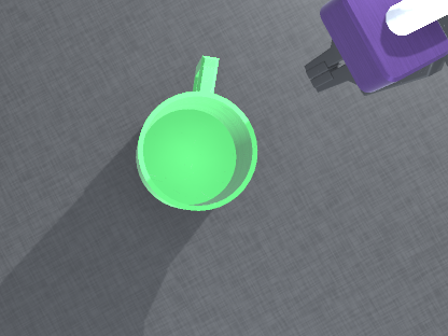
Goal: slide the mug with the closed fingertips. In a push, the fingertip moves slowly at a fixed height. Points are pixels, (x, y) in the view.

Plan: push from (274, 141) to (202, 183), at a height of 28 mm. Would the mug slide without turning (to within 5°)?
No
